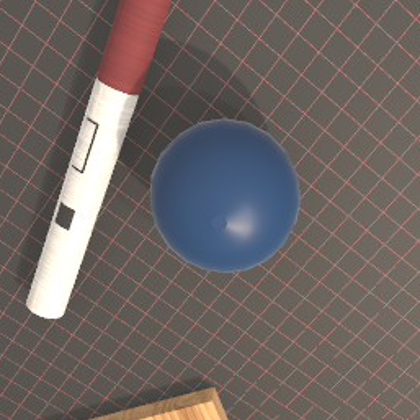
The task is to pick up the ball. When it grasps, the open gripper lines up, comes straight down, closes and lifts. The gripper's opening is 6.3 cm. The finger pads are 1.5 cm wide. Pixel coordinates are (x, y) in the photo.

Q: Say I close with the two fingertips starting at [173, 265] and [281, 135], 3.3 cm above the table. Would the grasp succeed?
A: Yes.
